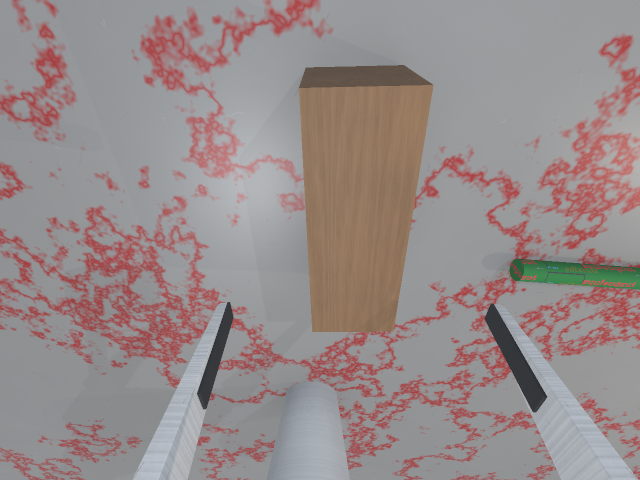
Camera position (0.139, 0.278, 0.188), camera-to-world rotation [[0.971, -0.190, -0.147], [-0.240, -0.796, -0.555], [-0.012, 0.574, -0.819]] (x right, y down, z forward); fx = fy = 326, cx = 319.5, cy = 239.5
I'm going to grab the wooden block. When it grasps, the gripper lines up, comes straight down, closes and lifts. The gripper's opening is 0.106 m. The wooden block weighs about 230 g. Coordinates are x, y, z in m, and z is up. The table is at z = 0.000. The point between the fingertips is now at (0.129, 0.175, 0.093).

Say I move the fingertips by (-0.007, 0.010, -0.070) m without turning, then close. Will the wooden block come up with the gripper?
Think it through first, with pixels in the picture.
Open fingertips: (241, 209) and (425, 209)
Their height above the table: 0.024 m
Way in: clear.
The fingers overlap it by 0.031 m from their tips.
Width at the pads: 0.050 m
Once gripped, the pads press on it head-on.
Weight: about 230 g
Center of mass: (353, 211), 0.002 m horizontally from the middle of where it's gripped
The pads can hold that.
Answer: Yes

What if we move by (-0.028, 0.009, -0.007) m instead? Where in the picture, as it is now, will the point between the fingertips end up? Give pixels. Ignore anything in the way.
(289, 293)

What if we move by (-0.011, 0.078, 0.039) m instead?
(248, 197)
